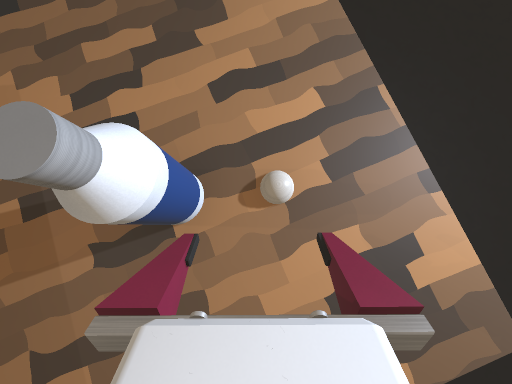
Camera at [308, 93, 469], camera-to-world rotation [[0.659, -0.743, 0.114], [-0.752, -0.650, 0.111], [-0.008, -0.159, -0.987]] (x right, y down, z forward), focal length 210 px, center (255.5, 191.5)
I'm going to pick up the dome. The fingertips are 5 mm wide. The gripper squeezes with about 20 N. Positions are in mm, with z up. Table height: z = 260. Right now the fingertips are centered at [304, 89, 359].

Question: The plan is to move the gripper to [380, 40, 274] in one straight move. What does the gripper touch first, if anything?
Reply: Nothing
